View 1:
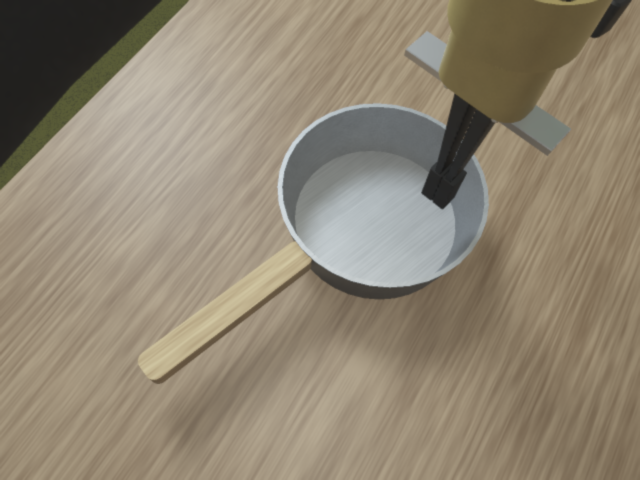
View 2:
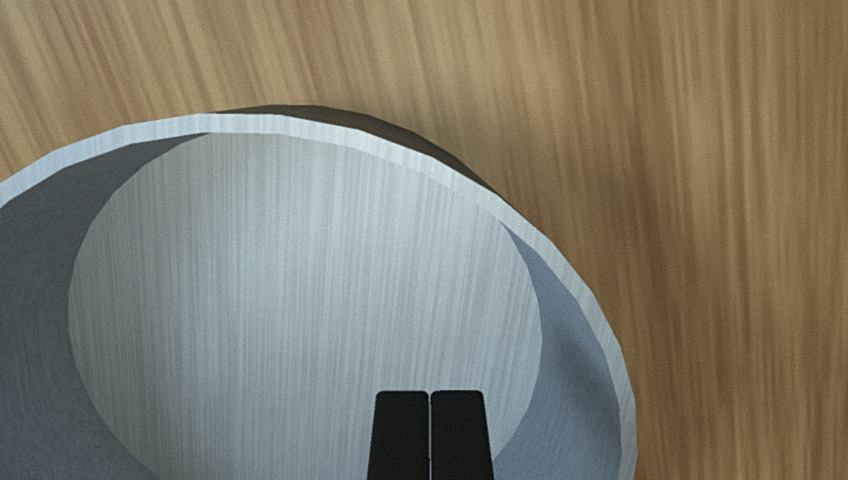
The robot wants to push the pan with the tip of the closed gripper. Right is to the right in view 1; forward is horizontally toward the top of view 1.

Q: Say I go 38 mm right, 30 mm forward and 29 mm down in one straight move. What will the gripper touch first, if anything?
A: The pan
